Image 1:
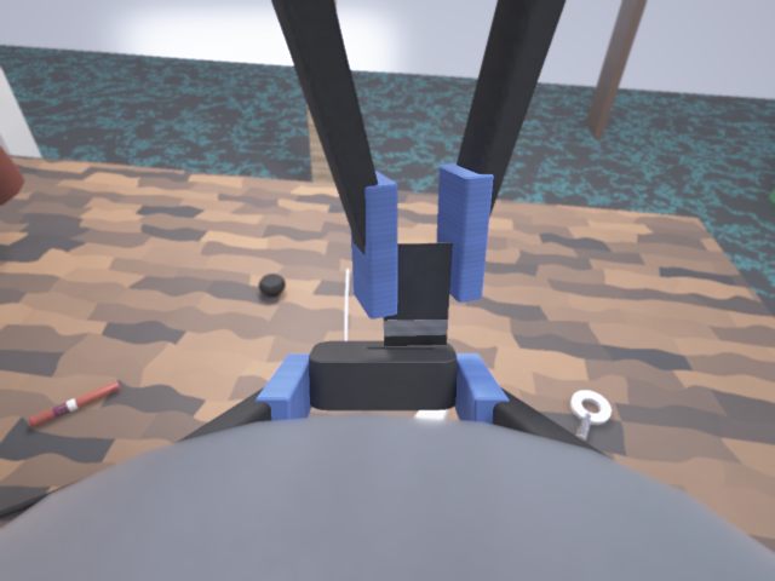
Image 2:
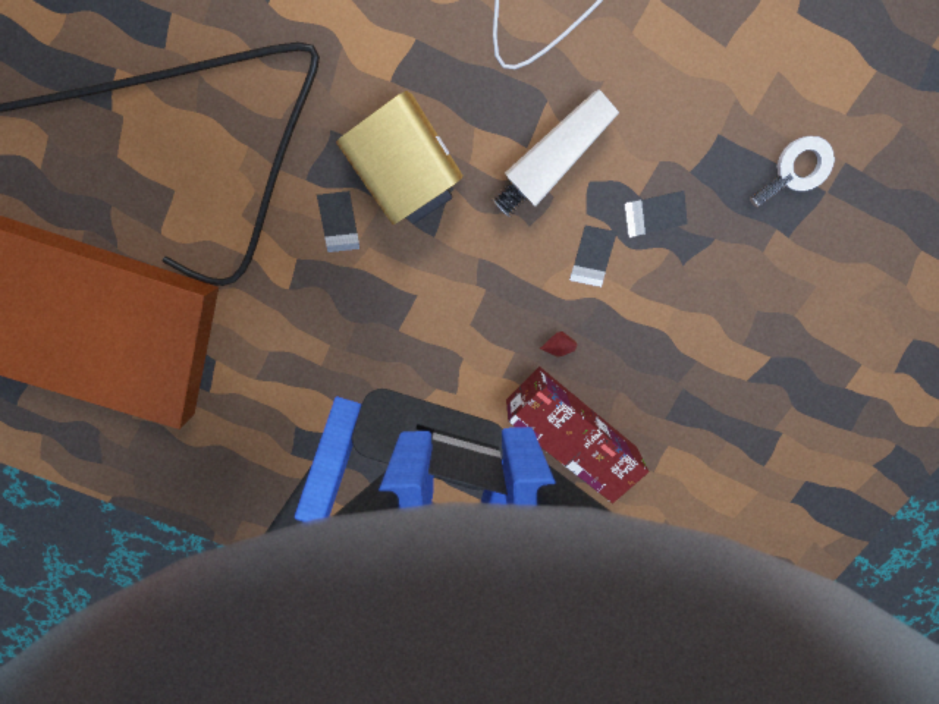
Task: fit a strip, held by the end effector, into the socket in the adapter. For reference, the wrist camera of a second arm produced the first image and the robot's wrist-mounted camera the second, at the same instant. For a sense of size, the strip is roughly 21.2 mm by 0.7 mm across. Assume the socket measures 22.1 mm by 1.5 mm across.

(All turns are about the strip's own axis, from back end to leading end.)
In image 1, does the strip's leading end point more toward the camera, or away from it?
Away
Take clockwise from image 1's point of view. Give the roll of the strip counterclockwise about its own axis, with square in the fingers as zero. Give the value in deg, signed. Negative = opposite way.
-18
